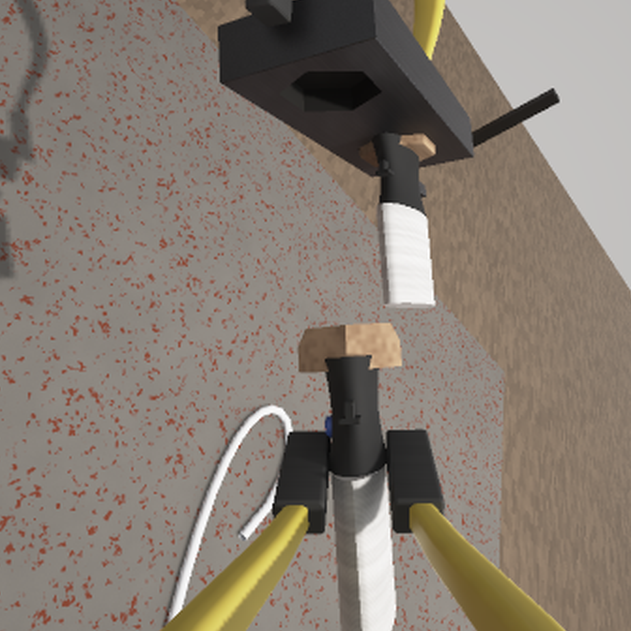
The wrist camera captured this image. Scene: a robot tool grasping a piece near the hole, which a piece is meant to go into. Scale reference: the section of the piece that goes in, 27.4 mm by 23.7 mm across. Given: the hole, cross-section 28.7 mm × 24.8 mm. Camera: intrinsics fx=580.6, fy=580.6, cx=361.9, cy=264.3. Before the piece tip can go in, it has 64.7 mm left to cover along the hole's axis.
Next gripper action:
Turn the piece 20° anticlockwise, as seen from its back end. Move the piece 10 mm away from the viewer. Then slide it straight in.
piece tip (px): (349, 326)
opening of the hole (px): (331, 92)
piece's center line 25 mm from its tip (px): (356, 432)
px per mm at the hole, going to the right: 3.6
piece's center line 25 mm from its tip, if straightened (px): (357, 432)
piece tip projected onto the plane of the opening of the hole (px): (331, 76)
